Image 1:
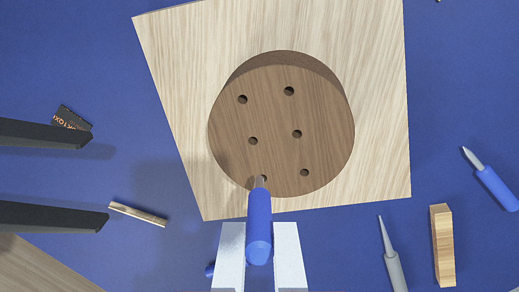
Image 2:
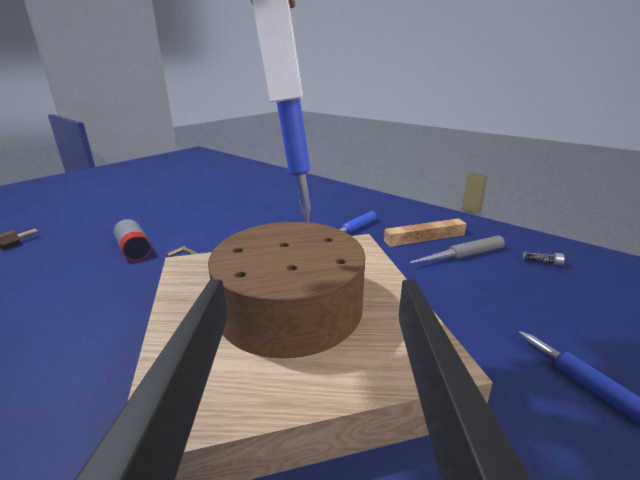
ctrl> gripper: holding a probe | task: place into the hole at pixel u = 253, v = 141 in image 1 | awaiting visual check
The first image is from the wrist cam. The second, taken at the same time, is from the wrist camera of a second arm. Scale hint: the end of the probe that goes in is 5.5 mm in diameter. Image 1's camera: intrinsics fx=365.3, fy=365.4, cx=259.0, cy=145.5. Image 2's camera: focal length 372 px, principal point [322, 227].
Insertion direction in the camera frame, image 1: [0.10, -0.46, 0.88]
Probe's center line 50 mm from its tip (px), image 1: [259, 216]
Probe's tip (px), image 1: [259, 174]

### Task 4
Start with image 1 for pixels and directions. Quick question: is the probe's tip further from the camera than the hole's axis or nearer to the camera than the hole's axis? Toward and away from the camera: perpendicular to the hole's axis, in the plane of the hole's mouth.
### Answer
Further

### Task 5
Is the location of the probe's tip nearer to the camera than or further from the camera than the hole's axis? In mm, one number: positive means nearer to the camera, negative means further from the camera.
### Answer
-8
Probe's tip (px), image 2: [308, 222]
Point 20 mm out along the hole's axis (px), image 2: [290, 236]
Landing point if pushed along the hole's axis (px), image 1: [263, 154]
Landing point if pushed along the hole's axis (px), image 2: [308, 261]
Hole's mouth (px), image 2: [292, 267]

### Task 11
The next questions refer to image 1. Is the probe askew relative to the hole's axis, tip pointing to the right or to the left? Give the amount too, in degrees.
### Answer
Left, 4°

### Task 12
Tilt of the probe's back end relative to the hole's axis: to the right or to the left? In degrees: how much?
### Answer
Right, 4°
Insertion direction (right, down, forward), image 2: [0.00, 0.91, 0.42]

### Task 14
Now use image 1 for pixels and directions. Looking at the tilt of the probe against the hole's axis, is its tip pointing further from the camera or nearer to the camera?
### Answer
Further

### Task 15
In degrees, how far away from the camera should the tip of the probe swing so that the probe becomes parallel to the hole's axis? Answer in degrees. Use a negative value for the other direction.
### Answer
-9
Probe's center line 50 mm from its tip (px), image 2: [293, 133]

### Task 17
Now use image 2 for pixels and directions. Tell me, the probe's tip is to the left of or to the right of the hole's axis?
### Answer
Right
